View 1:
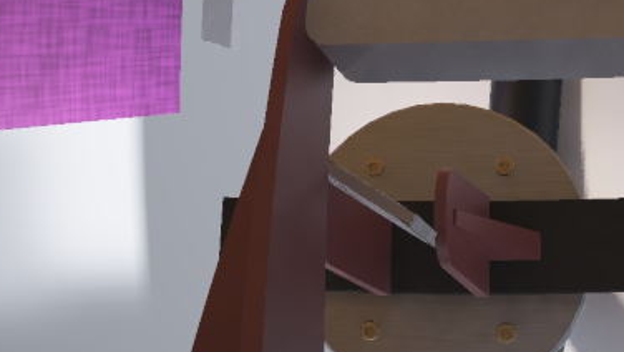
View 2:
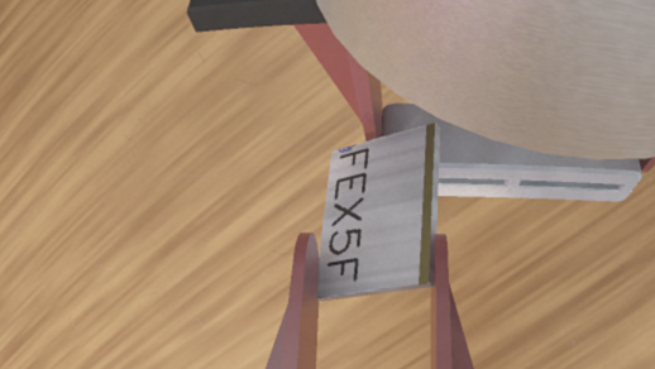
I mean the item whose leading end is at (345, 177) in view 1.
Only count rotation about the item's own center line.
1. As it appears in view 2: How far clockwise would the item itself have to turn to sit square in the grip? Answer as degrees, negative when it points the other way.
30
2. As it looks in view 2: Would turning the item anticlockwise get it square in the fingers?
No
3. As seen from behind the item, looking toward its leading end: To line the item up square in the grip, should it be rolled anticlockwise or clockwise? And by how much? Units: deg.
30 degrees clockwise
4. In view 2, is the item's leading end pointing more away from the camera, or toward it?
Away
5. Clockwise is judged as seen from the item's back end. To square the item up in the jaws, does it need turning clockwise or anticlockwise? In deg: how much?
30 degrees clockwise
